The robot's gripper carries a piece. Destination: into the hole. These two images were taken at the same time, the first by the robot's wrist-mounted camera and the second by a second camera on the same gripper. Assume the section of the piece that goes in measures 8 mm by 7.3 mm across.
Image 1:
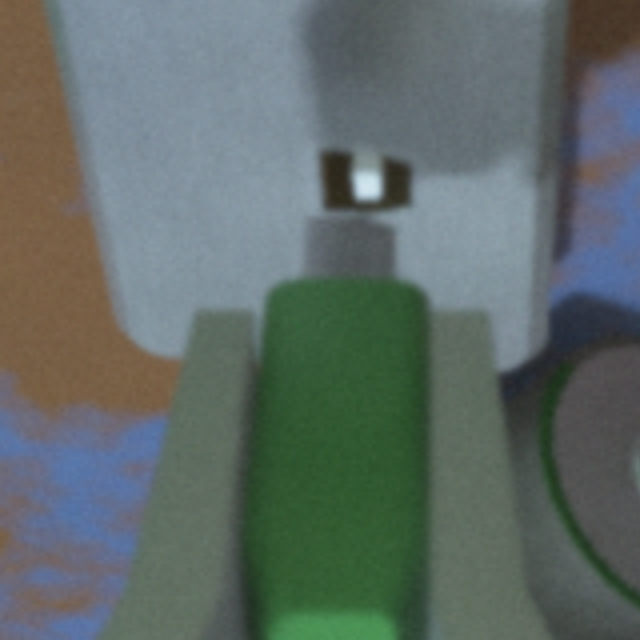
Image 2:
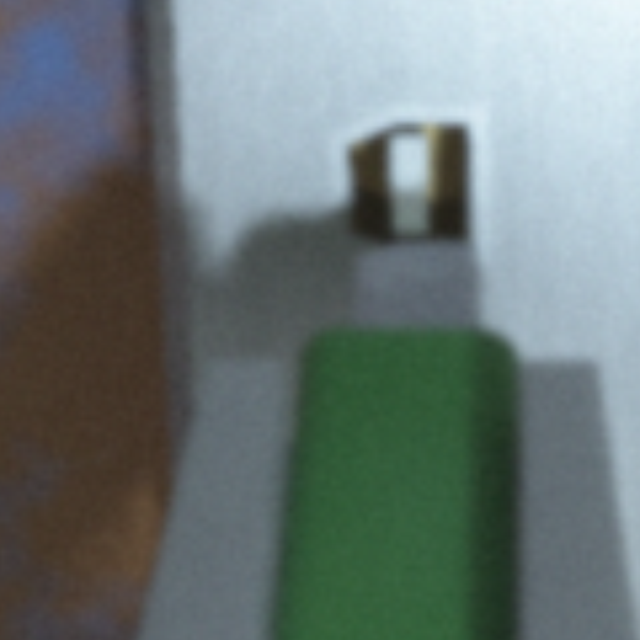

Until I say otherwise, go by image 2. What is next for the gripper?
Swing the piece's back end 4° right and 18° towards the camera, pivoting on its tip. Shift the piece 3.8 mm towards the camera. Then slide it straight in.

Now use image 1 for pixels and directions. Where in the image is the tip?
(353, 253)

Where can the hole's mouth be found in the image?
(366, 182)

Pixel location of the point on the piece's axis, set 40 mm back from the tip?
(336, 597)

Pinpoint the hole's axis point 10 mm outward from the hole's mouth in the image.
(357, 276)

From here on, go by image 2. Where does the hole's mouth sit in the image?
(410, 187)

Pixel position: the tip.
(417, 292)

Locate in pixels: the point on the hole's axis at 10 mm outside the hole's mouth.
(413, 232)

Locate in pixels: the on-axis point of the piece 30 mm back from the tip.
(401, 619)

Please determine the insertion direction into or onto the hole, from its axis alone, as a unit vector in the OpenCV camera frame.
[-0.06, -0.35, 0.94]

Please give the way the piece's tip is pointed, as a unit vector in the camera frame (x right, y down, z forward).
[0.00, -0.62, 0.79]

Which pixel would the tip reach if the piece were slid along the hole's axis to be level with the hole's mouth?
(414, 242)

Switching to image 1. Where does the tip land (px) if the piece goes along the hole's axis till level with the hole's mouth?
(362, 155)
